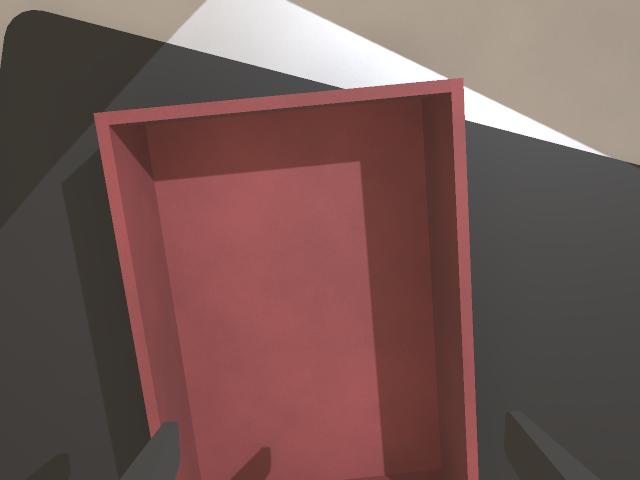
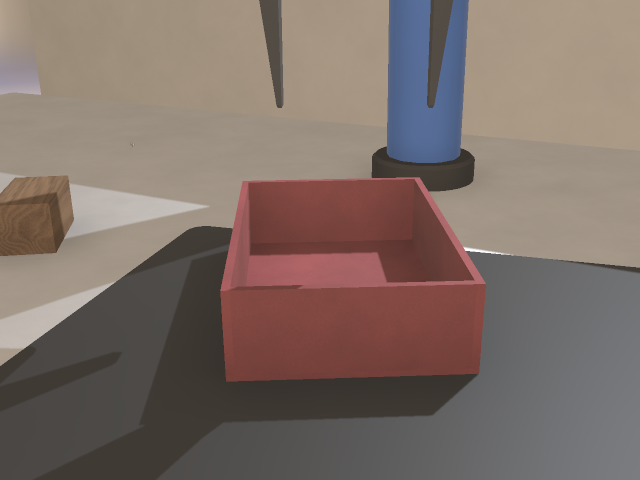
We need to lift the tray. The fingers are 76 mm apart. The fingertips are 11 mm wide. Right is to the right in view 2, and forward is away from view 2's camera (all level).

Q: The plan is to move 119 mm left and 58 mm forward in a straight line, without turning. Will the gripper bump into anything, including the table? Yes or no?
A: No
